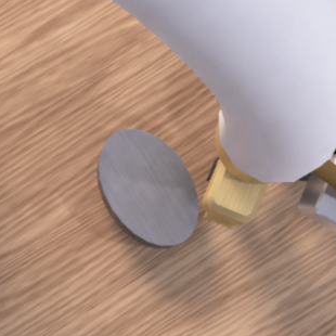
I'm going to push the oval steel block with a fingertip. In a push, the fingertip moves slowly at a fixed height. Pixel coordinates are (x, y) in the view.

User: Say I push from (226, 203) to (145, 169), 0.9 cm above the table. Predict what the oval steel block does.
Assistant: It slides, and turns counterclockwise by about 15° (seen from above).
